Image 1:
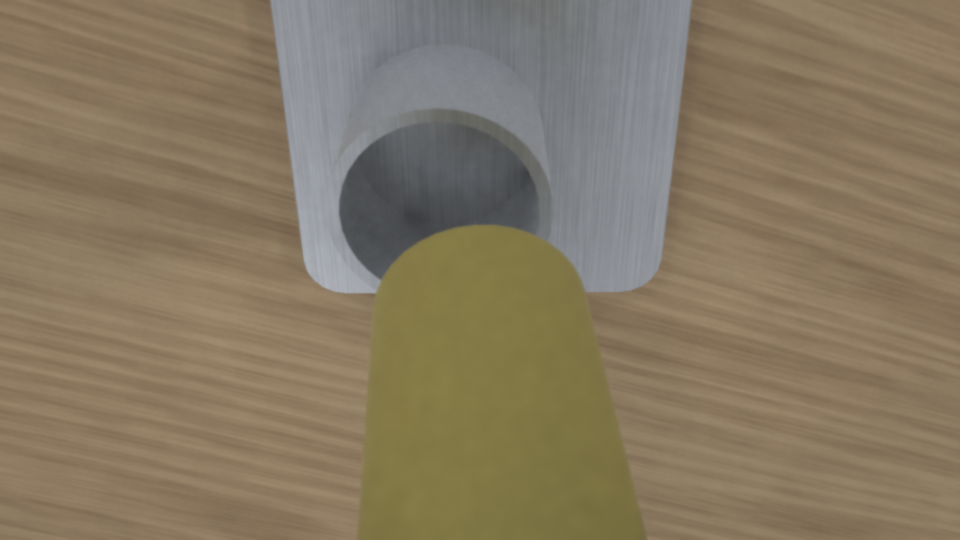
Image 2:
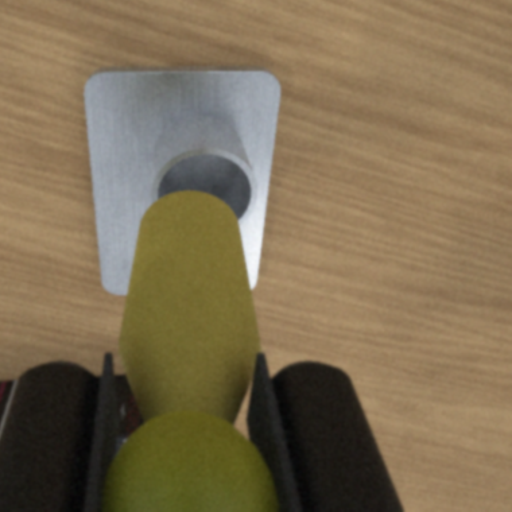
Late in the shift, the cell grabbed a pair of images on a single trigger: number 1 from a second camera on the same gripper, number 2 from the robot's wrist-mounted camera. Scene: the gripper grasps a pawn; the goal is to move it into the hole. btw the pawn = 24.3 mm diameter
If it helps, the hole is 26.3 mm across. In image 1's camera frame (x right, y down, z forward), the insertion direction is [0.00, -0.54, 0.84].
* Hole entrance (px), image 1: (439, 215)
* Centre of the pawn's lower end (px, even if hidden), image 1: (480, 313)
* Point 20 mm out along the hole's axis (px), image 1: (432, 301)
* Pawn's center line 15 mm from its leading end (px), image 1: (488, 403)
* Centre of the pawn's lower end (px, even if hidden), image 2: (189, 234)
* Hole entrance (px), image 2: (204, 196)
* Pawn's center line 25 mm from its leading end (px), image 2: (189, 306)
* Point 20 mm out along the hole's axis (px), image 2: (211, 239)
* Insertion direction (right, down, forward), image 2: [0.00, -0.50, 0.86]
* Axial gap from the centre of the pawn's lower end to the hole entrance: 20.0 mm
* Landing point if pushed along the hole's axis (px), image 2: (185, 191)
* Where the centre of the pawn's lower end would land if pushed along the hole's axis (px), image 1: (480, 225)
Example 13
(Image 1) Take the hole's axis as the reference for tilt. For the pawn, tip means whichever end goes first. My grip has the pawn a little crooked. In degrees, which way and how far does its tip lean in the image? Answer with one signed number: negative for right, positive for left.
3°
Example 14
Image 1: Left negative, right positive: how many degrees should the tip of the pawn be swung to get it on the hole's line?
3°
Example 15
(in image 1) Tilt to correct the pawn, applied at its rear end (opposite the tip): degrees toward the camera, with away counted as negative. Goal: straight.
2°
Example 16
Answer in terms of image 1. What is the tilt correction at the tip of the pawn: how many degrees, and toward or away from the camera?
2° away from the camera
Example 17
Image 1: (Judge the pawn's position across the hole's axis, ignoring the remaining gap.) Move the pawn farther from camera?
No
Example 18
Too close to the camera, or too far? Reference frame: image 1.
Too far.
